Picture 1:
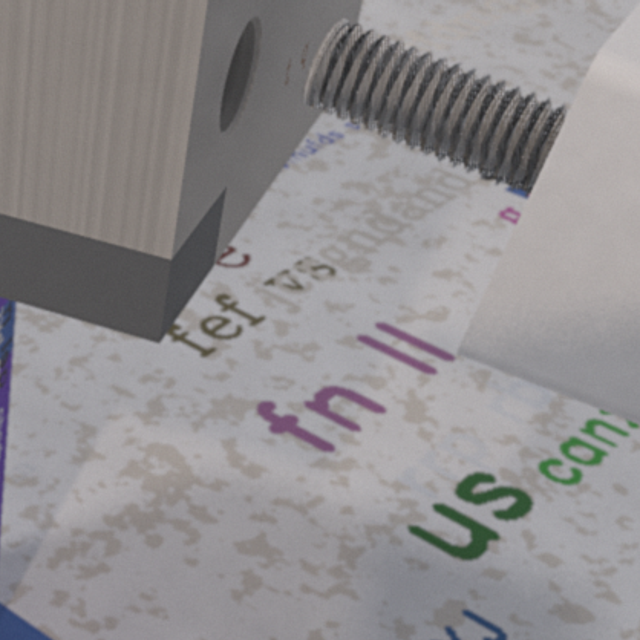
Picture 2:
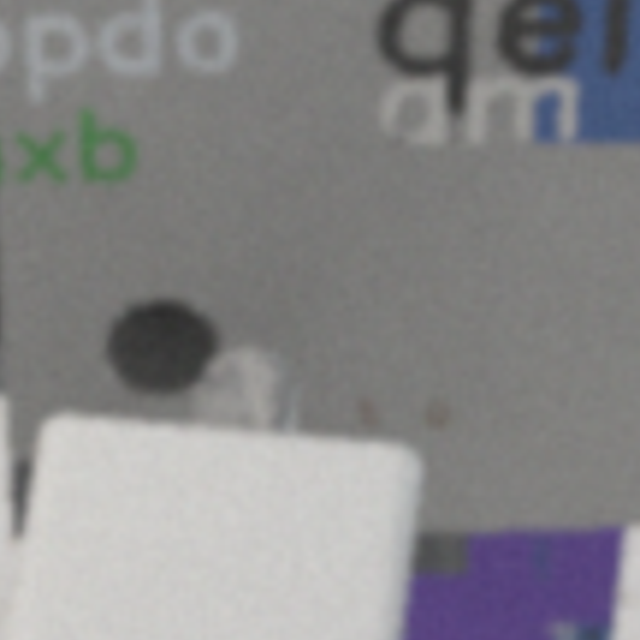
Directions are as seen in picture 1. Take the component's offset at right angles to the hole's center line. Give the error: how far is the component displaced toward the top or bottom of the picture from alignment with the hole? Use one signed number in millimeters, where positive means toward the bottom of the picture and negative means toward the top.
-2.7 mm
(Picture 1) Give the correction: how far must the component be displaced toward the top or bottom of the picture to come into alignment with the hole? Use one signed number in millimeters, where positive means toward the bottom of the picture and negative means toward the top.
+2.7 mm
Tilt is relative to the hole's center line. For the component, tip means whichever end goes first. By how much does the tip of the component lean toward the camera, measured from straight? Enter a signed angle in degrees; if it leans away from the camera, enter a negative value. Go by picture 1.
-3.4°
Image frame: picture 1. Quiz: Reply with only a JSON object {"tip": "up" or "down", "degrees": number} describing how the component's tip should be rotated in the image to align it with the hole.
{"tip": "down", "degrees": 9.3}
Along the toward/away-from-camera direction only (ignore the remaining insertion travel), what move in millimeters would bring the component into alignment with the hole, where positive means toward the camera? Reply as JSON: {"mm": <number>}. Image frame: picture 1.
{"mm": 6.6}
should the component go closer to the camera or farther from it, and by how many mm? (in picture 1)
closer to the camera, 6.6 mm
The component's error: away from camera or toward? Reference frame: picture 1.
Away from the camera.
